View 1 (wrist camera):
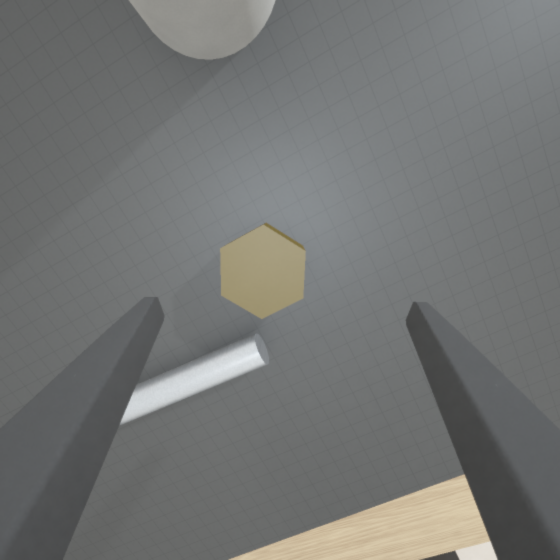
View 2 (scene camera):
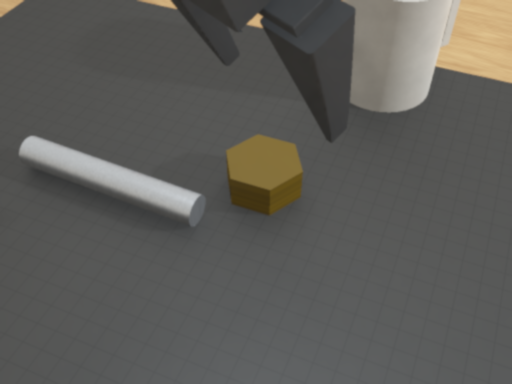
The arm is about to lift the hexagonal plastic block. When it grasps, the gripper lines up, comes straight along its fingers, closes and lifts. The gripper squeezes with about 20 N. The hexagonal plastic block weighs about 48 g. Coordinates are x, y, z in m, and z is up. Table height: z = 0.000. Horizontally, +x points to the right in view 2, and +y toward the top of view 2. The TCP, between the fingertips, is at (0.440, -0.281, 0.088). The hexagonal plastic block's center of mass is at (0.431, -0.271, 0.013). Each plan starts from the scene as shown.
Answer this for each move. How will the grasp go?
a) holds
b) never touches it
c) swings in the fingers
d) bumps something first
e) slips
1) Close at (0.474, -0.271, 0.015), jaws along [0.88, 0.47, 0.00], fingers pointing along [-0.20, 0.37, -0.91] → d
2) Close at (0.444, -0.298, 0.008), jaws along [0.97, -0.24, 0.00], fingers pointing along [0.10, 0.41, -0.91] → e
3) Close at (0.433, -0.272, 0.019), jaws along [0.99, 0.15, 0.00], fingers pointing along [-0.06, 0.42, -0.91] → a
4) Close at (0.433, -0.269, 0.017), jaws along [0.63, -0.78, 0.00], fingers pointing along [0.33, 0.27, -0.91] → a
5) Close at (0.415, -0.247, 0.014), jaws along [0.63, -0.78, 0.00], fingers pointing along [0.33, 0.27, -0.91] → d
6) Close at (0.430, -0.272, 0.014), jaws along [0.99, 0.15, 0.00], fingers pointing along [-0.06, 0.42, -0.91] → a
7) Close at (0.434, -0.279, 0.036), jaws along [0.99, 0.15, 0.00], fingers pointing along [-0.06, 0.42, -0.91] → b
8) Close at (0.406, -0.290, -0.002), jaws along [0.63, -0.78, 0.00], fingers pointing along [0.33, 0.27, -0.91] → d
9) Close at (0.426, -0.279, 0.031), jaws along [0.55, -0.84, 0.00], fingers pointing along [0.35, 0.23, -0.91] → b
